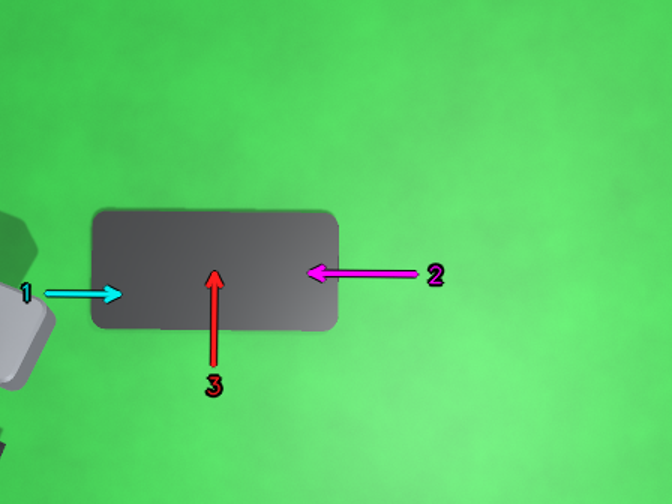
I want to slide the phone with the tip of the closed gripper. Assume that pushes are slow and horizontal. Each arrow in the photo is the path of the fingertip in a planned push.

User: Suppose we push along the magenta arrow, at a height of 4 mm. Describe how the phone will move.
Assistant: It slides along with almost no turn.
